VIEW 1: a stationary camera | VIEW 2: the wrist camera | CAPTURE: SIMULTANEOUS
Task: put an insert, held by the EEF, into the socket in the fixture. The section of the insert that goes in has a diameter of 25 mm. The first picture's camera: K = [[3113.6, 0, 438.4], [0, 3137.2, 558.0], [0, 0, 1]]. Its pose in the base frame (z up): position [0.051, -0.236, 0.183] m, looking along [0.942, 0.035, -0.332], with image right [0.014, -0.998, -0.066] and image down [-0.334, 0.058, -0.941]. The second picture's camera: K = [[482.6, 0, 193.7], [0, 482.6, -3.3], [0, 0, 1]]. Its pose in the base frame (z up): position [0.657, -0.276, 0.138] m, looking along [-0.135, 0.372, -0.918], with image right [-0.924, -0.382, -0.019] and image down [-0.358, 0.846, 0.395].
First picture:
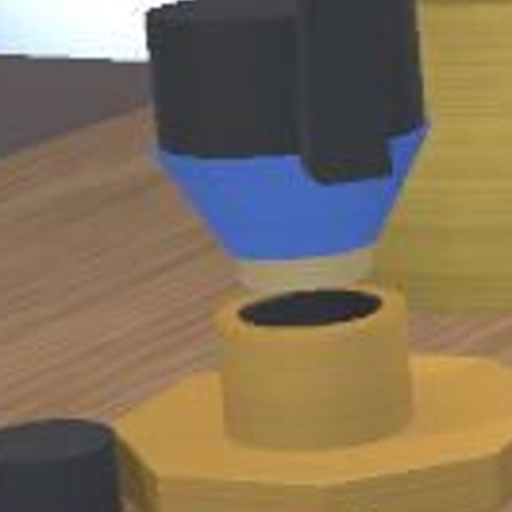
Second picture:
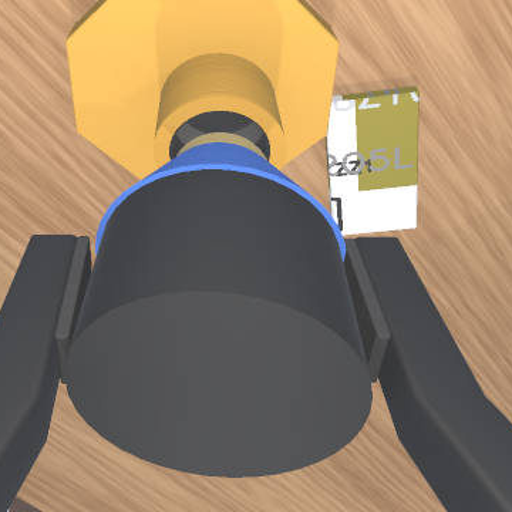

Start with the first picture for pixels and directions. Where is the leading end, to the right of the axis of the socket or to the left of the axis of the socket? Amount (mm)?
0.3 mm left
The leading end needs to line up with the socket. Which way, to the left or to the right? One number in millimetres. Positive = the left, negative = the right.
-0.3
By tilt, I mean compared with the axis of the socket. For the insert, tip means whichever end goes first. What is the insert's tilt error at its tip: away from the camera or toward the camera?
The tip is off by 3° toward the camera.
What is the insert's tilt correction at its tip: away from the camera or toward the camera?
The tip needs 3° away from the camera.
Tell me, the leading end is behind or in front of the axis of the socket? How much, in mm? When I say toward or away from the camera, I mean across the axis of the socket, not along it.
0.4 mm in front
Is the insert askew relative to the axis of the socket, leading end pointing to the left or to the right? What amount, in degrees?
1° right
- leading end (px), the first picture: (306, 278)
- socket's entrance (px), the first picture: (310, 308)
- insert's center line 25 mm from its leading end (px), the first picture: (293, 144)
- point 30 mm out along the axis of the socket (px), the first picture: (297, 150)
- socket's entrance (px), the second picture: (219, 152)
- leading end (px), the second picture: (221, 169)
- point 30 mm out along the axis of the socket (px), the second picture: (223, 249)
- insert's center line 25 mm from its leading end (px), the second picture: (218, 253)
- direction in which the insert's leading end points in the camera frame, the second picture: [0.07, -0.39, 0.92]
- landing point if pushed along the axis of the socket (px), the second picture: (220, 153)
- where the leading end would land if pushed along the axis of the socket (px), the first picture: (308, 309)
